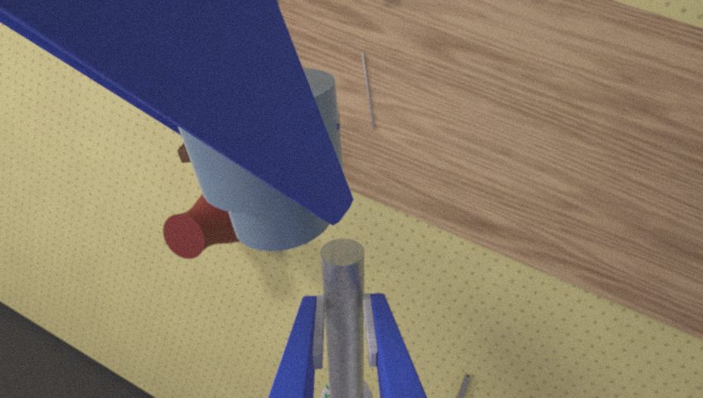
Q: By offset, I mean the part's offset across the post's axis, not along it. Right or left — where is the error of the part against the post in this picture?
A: Left
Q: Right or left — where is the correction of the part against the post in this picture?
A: Right
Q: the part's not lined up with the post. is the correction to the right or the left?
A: to the right
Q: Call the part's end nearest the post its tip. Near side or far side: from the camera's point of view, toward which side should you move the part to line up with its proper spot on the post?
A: Far side
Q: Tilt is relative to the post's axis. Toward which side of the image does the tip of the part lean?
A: Right
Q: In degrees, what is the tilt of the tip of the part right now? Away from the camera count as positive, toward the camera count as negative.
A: +4°
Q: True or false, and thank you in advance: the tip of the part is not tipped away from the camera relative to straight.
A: False
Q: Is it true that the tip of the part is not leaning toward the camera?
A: Yes
